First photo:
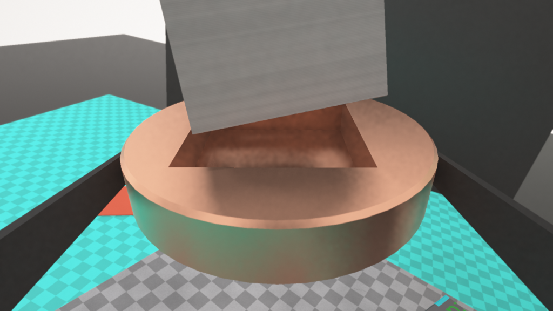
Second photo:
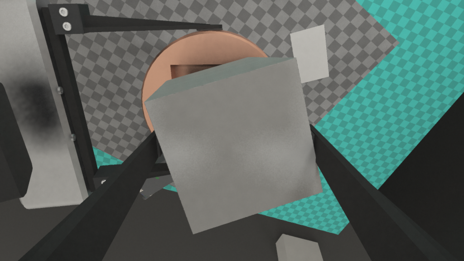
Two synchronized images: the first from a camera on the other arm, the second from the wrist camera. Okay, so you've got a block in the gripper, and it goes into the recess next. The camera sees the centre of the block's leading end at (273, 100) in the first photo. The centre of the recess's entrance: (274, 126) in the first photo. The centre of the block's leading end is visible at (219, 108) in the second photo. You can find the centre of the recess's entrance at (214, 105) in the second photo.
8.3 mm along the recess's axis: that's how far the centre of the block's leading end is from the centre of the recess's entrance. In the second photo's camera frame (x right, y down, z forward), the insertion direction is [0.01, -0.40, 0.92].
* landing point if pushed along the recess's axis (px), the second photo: (219, 104)

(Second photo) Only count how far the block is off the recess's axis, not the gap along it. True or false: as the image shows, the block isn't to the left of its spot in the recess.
True

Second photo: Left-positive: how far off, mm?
-4 mm

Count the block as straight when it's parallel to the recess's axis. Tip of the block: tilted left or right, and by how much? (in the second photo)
Left by 6.6°

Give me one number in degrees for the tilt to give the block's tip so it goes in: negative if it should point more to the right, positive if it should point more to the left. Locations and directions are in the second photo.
-6.6°

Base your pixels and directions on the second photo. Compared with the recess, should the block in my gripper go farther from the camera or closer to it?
It should go farther from the camera.

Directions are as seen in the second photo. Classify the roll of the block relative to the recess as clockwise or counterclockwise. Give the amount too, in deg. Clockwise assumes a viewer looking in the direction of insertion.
counterclockwise, 14.3°
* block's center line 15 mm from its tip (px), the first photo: (266, 55)

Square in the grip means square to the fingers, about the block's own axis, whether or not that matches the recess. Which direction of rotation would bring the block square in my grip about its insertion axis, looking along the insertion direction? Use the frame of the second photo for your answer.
Clockwise
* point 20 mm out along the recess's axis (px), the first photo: (273, 69)
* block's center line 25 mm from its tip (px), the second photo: (223, 116)
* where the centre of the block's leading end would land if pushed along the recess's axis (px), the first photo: (273, 122)
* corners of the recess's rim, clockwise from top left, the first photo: (208, 99), (343, 99), (377, 167), (168, 167)

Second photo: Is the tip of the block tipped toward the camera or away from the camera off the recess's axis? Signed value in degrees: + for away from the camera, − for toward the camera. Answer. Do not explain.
+10.0

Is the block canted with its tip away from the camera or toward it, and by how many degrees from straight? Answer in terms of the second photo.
Tip away from the camera, 10.0°
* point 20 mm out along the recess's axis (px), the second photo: (212, 115)
